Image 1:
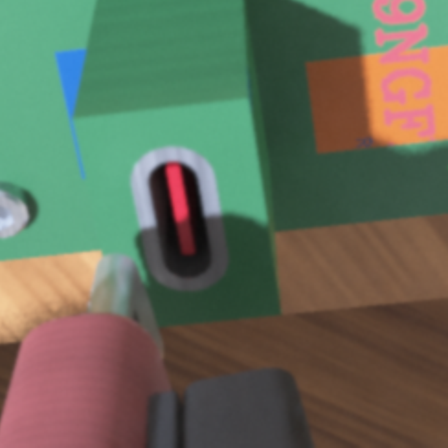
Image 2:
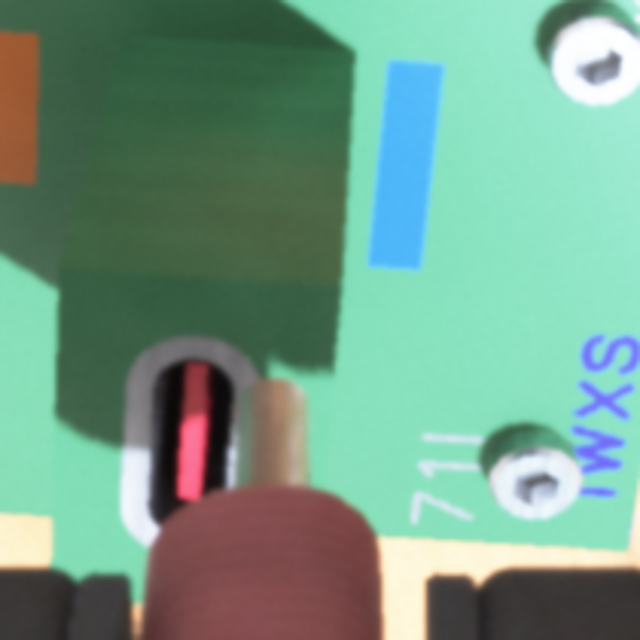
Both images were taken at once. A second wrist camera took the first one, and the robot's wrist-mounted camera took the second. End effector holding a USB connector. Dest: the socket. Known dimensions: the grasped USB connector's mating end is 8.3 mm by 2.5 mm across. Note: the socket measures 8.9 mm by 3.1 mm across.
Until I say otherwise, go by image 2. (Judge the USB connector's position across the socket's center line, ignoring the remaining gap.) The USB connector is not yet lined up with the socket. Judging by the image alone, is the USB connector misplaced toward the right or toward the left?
Toward the right
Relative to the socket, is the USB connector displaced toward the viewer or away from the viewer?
Toward the viewer
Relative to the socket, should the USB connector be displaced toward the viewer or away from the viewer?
Away from the viewer
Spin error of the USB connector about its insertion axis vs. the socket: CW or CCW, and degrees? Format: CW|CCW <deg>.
CCW 6
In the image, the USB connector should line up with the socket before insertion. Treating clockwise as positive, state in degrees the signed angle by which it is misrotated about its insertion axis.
-6°
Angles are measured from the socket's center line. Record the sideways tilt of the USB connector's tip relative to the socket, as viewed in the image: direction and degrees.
Left, 3°
